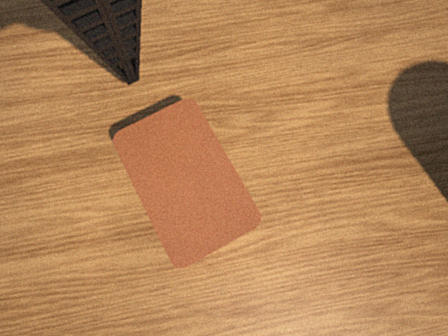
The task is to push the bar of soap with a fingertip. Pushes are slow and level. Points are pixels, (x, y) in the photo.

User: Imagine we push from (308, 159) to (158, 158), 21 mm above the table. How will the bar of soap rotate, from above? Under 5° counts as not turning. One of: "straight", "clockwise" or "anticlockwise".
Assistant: anticlockwise
